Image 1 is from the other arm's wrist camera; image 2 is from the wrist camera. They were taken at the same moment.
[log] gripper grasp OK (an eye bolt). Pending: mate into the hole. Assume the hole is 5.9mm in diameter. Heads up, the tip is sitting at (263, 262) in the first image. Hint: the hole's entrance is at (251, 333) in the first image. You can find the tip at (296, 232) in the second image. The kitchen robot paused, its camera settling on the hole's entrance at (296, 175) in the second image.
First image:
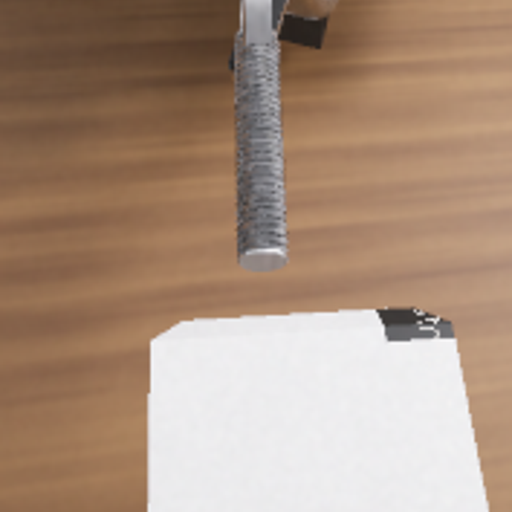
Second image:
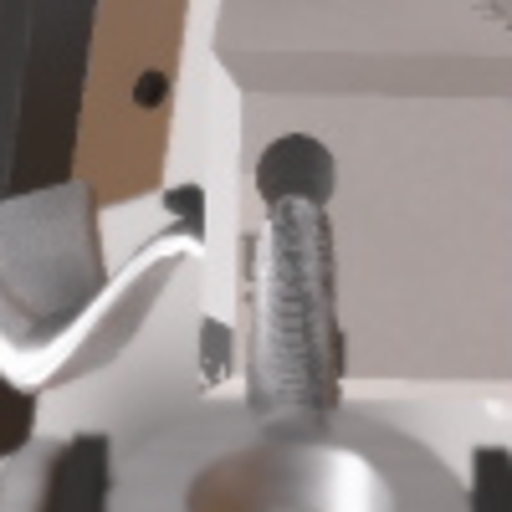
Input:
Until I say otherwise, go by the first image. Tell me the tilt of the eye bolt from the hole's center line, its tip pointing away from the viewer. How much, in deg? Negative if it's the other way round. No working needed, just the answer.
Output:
1.4
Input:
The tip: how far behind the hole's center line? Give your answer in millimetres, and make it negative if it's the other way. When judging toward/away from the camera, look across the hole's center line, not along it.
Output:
0.0
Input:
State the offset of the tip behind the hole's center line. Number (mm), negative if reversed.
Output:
0.0
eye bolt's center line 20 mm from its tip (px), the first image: (257, 89)
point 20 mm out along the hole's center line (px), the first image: (240, 146)
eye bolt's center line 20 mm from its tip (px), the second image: (292, 388)
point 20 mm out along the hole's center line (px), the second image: (301, 291)
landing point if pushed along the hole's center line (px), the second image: (294, 196)
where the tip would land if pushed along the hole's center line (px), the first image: (267, 332)
